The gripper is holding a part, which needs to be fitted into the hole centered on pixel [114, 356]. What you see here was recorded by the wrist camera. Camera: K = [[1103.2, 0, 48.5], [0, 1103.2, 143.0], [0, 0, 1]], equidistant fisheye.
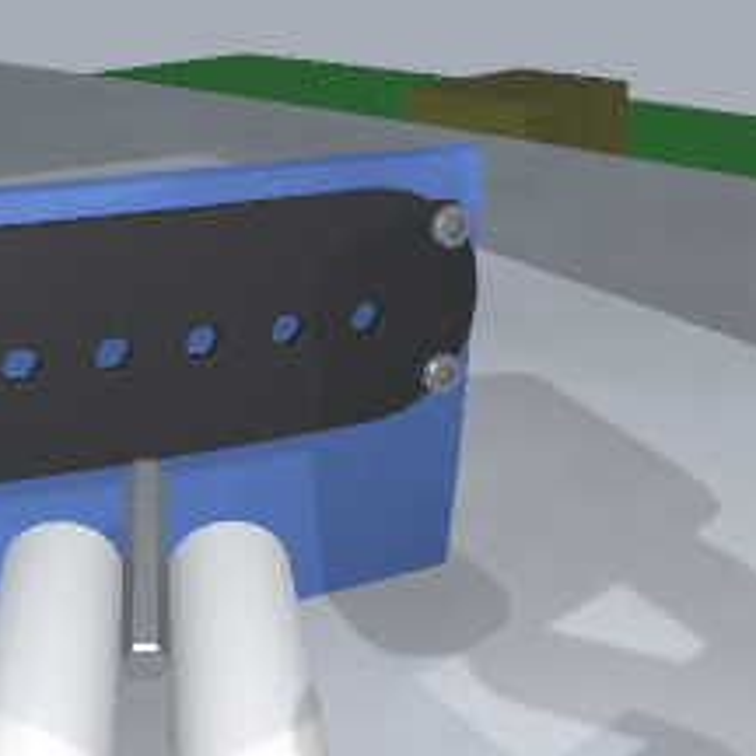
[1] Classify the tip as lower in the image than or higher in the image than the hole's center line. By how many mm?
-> 9.6 mm lower
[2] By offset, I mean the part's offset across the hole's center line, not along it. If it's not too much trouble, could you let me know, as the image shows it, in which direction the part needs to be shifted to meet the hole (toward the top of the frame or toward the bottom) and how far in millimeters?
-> Toward the top of the frame, 9.6 mm
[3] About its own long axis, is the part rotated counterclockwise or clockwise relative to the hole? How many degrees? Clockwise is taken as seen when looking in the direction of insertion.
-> 1 degree clockwise
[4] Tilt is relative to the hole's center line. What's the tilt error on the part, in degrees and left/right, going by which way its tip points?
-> 17° right
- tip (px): x=145, y=473
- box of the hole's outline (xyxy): [95, 339, 133, 373]
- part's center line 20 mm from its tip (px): x=145, y=569
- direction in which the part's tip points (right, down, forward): [0.08, -0.19, 0.98]
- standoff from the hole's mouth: 12.1 mm
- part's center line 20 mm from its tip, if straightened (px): x=207, y=564
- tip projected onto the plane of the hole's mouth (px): x=115, y=428
